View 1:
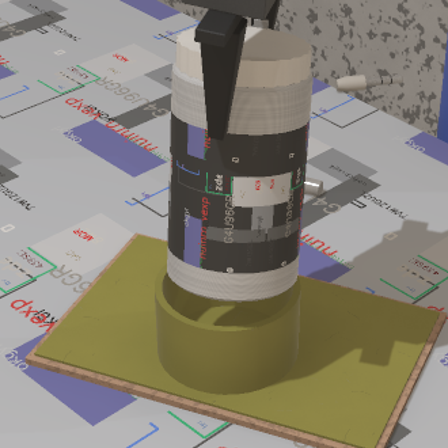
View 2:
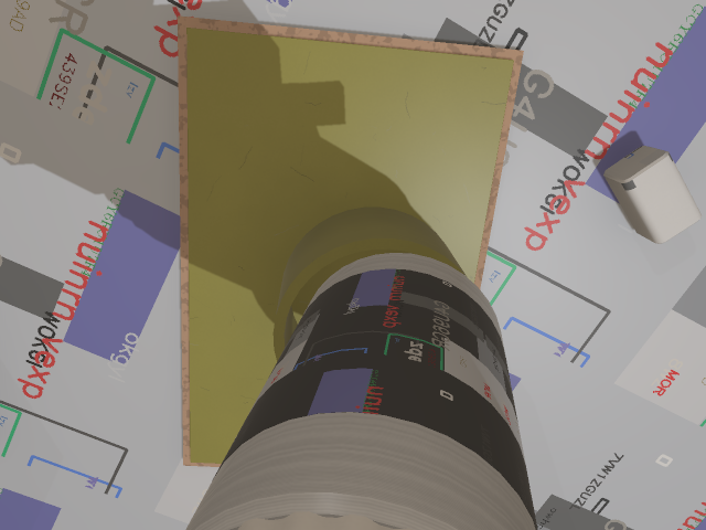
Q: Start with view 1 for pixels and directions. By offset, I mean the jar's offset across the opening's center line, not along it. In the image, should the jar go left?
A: Yes

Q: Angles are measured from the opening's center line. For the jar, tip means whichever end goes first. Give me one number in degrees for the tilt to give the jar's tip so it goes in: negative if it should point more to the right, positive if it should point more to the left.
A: -3°

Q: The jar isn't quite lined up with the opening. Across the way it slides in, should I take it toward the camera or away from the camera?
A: away

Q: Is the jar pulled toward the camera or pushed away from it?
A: pulled

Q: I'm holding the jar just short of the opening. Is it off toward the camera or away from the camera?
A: It's off toward the camera.

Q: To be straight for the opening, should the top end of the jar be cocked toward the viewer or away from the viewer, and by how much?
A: Toward the viewer, 11°

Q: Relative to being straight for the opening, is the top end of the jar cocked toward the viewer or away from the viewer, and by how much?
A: Away from the viewer, 11°
